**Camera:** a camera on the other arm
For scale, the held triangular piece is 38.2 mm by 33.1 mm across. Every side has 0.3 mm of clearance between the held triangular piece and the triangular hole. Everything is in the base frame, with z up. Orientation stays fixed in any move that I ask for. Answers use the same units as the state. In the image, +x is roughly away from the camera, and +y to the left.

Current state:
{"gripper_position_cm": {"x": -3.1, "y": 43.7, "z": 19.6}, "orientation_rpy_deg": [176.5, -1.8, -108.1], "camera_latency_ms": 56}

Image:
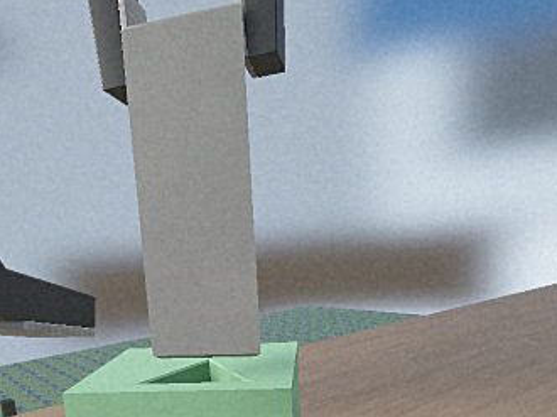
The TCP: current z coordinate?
19.6 cm
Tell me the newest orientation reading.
[176.5, -1.8, -108.1]
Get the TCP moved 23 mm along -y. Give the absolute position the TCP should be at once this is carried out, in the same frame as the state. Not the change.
{"x": -3.1, "y": 41.4, "z": 19.6}
